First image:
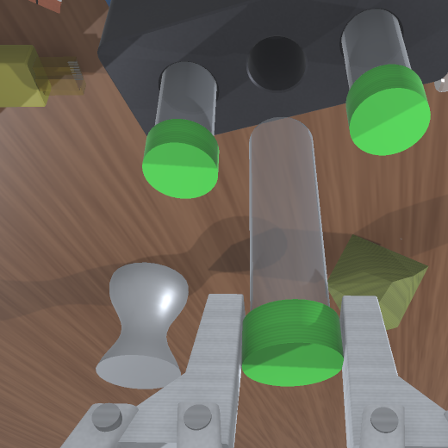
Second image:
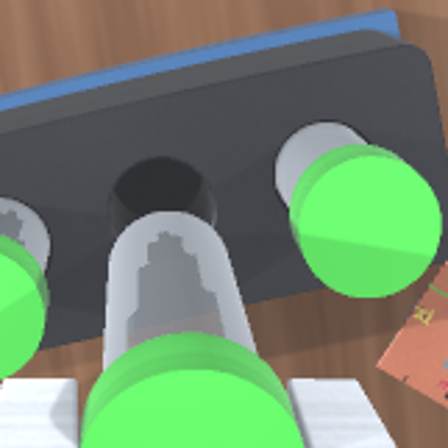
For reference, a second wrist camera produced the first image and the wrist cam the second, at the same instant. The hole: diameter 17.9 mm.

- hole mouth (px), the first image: [277, 65]
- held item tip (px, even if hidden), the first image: [281, 141]
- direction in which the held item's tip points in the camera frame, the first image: [-0.05, -0.85, 0.52]
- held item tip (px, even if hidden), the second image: [169, 267]
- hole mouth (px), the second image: [162, 210]
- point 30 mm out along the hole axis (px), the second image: [168, 257]
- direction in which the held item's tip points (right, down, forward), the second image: [0.06, -0.40, 0.91]
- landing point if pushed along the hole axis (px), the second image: [161, 211]
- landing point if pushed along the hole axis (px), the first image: [277, 65]
